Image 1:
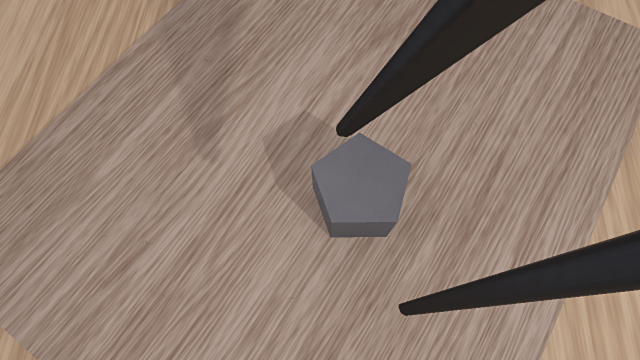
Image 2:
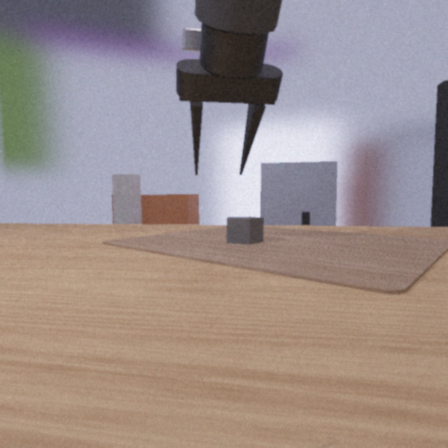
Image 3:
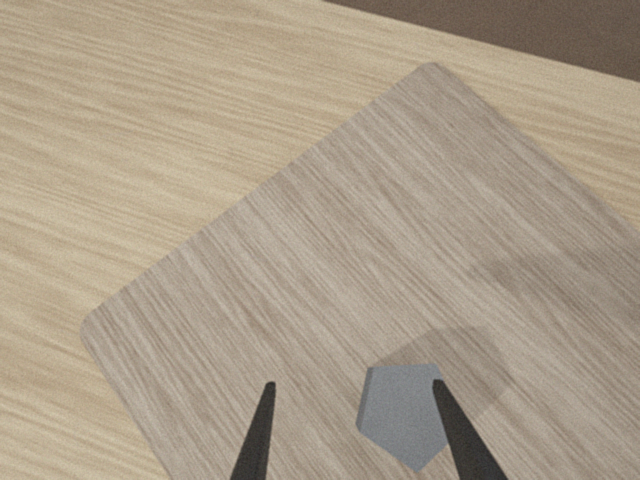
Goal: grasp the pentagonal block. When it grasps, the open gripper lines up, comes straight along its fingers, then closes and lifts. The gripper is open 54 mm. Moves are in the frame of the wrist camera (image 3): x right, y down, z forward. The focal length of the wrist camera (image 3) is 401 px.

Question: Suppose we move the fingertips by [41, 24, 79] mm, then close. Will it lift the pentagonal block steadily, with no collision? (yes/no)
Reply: no

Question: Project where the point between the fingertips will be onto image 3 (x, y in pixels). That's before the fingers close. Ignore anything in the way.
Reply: [416, 376]

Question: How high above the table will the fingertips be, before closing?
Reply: 3 mm

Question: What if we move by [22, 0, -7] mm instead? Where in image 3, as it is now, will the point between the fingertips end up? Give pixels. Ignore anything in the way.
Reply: [422, 393]

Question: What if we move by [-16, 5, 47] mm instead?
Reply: [311, 360]

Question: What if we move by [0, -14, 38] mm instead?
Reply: [346, 323]

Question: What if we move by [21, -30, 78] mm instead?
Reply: [381, 277]
